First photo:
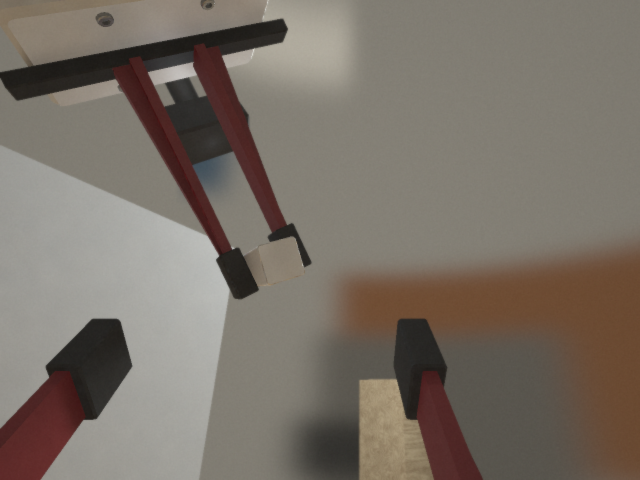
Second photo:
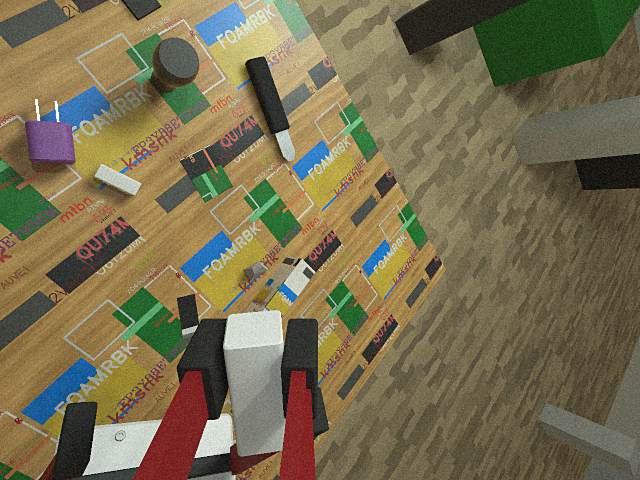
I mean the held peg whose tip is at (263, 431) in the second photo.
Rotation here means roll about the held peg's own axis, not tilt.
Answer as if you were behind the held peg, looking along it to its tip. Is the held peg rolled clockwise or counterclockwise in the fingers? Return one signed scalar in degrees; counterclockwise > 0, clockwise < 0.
+9
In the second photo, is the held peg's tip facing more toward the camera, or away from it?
away
